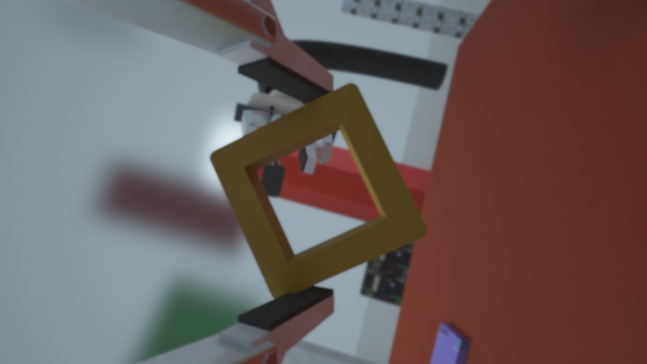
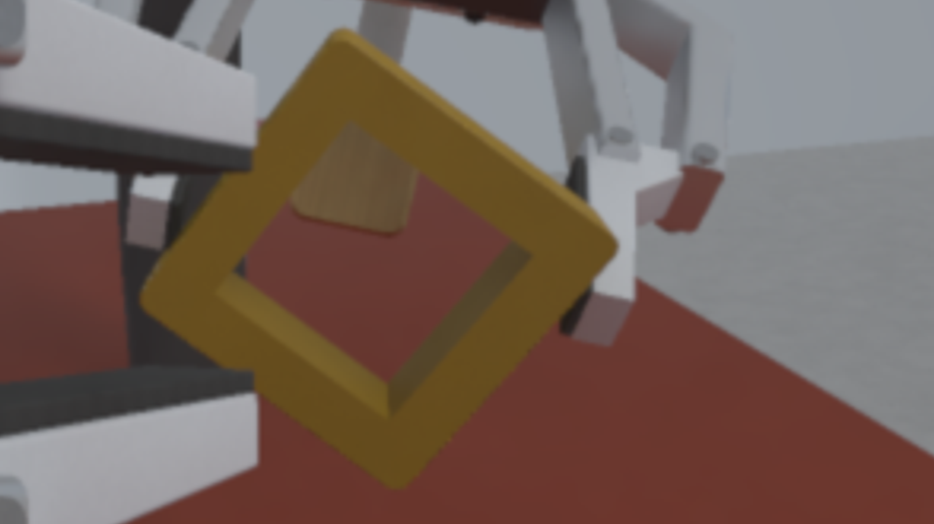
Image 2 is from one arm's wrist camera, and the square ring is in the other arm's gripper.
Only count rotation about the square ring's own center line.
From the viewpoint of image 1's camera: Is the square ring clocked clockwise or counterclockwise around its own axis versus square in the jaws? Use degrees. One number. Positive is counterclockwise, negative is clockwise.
25
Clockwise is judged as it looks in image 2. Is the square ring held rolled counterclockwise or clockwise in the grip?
Clockwise
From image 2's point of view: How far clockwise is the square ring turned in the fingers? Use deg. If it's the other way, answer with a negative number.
25
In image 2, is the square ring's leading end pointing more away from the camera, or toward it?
Toward
